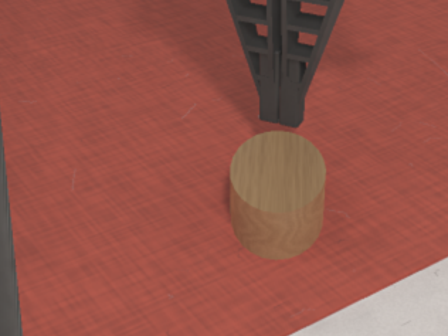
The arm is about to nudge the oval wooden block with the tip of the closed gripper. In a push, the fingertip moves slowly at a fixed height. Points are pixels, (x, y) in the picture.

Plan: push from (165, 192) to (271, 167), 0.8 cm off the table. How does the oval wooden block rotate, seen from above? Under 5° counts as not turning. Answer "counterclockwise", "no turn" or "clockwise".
clockwise
